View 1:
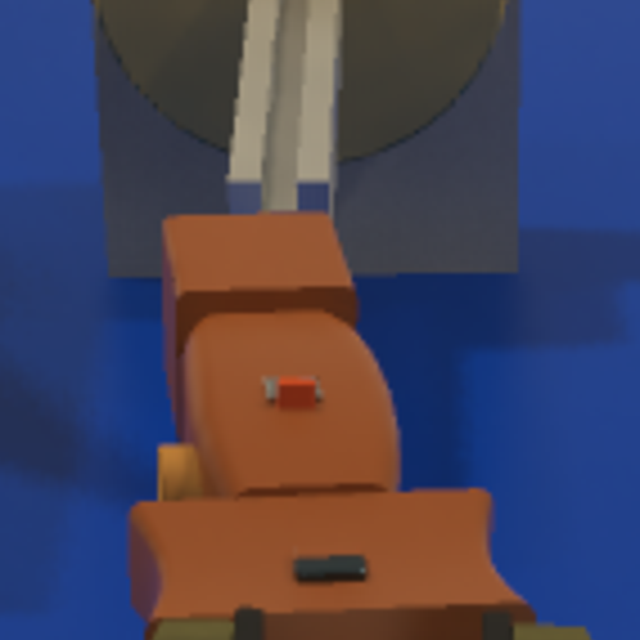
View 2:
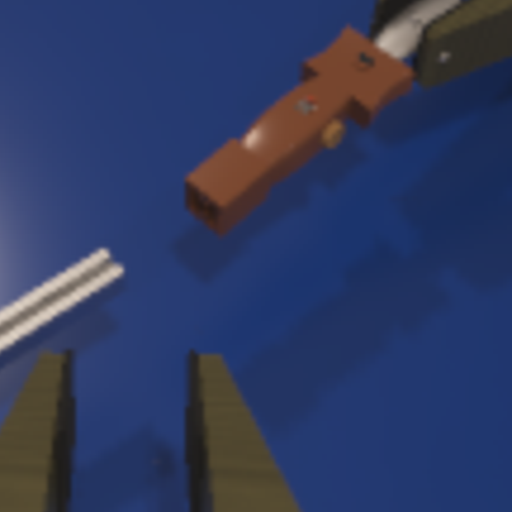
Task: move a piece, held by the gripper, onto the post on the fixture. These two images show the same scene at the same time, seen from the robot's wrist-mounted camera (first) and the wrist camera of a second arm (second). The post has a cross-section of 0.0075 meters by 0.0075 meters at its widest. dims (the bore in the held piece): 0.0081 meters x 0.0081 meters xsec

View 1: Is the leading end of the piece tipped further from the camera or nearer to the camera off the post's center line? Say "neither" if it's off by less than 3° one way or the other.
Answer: further
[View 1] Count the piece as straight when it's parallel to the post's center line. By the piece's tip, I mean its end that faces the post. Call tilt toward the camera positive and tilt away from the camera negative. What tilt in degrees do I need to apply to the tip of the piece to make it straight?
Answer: +4.2°
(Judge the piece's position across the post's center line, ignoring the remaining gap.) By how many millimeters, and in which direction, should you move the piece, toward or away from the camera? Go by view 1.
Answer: 4.6 mm away from the camera
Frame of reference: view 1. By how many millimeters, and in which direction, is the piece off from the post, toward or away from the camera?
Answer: 4.6 mm toward the camera
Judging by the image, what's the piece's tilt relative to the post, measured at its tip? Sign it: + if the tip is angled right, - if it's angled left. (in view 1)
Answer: -6.8°
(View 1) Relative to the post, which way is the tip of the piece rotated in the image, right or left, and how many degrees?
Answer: Left, 6.8 degrees
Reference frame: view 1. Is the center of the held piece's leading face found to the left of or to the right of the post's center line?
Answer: left
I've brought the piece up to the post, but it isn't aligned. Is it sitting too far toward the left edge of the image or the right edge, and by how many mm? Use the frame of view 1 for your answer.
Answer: The left edge, 1.9 mm
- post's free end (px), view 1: [279, 227]
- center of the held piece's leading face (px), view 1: [247, 293]
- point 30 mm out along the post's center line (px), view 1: [265, 401]
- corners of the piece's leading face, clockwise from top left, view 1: [160, 214], [332, 210], [331, 369], [164, 374]
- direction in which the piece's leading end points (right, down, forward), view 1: [-0.13, -0.45, 0.88]
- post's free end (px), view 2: [114, 269]
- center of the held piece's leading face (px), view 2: [203, 208]
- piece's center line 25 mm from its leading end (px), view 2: [281, 141]
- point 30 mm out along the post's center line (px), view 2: [223, 201]
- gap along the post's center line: 22.8 mm
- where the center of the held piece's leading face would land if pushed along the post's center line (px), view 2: [117, 261]
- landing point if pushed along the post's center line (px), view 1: [259, 168]
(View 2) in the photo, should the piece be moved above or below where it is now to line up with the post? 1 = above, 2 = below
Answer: 2
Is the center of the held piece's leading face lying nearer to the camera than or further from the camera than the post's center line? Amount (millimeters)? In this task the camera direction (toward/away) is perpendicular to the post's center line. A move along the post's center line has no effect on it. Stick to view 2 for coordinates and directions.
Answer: 4.8 mm nearer
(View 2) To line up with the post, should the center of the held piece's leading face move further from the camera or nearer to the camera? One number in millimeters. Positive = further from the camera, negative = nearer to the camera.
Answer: 4.8
